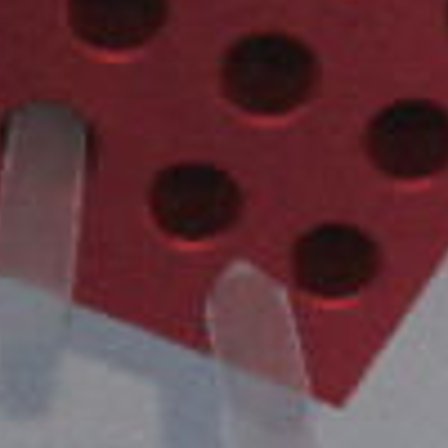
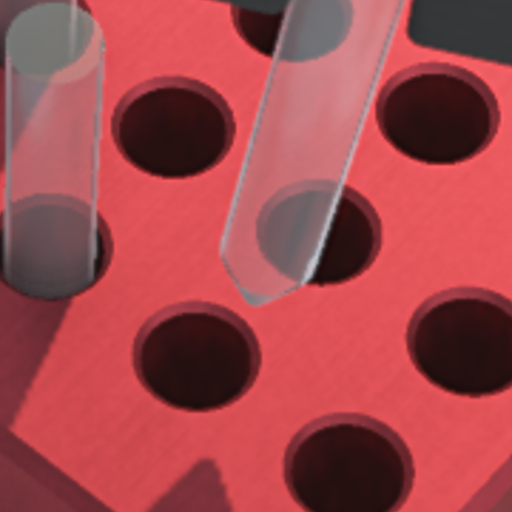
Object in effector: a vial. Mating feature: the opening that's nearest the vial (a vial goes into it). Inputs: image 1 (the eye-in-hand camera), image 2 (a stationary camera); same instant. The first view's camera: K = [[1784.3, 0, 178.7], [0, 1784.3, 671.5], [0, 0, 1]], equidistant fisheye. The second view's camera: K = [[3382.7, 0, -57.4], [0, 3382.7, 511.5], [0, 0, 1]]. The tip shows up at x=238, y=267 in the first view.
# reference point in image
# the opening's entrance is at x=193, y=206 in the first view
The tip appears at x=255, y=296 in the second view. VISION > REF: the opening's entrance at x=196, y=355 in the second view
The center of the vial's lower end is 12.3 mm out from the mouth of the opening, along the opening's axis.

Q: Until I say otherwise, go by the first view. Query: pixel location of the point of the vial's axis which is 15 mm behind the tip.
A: x=256, y=352
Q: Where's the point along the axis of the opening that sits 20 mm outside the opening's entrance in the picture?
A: x=195, y=308
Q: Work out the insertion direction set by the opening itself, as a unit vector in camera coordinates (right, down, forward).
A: [0.00, -0.71, 0.70]
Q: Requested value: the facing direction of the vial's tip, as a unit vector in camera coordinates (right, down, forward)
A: [-0.09, -0.71, 0.69]
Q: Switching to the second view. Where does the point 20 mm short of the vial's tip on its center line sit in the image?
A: x=293, y=173
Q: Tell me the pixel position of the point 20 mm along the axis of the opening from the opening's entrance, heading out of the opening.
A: x=209, y=235
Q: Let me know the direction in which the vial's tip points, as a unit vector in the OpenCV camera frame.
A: [-0.07, 0.43, 0.90]
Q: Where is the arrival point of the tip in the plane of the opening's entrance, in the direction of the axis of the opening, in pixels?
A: x=245, y=368
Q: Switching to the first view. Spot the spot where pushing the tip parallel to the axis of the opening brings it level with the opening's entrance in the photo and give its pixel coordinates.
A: x=235, y=206
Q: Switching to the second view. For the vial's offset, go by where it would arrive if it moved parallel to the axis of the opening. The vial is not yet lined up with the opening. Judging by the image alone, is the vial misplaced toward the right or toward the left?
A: Toward the right
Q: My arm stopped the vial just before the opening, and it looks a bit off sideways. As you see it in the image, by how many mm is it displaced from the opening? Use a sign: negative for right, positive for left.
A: -4 mm
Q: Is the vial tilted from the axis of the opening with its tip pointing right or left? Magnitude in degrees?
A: 5° left
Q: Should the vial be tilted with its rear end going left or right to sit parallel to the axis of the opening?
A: Left
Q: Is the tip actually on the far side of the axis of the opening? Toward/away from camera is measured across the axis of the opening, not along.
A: No
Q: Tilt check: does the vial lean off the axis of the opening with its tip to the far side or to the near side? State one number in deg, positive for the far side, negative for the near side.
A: +1
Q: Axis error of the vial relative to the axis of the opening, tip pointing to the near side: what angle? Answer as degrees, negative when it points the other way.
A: -1
